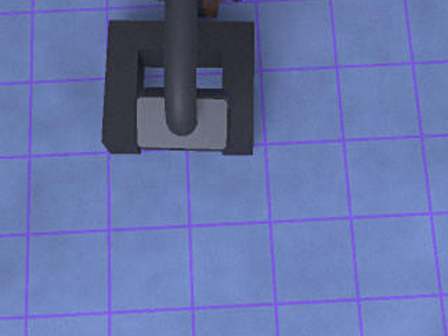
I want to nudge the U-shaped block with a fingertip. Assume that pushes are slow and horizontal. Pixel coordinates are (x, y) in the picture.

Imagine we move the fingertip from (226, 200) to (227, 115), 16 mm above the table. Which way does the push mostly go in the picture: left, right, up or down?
up

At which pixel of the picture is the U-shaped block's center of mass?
(181, 77)

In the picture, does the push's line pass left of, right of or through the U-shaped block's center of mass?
Right of it

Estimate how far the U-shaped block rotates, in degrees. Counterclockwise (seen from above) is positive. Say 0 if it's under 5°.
14
